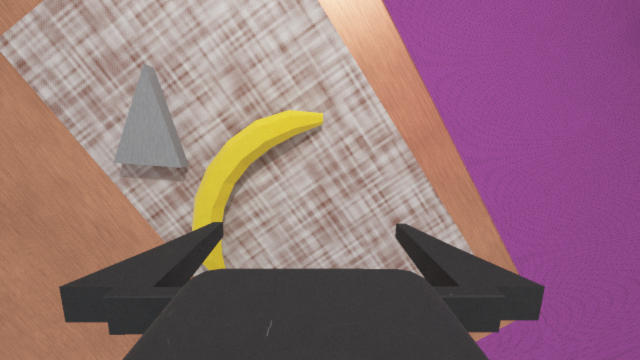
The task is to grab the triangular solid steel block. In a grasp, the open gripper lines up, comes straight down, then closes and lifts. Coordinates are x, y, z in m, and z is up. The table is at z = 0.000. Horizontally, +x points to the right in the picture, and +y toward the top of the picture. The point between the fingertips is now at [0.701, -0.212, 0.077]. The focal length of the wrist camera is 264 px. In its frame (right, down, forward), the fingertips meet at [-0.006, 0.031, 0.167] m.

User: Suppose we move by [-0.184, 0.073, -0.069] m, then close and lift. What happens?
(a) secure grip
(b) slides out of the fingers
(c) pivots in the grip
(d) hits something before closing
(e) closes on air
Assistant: d

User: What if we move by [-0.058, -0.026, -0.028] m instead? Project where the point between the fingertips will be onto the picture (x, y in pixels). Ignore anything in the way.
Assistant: [233, 249]

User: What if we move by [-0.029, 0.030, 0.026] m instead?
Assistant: [253, 193]

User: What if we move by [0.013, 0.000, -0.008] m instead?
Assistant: [330, 224]

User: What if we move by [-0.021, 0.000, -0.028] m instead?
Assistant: [282, 215]
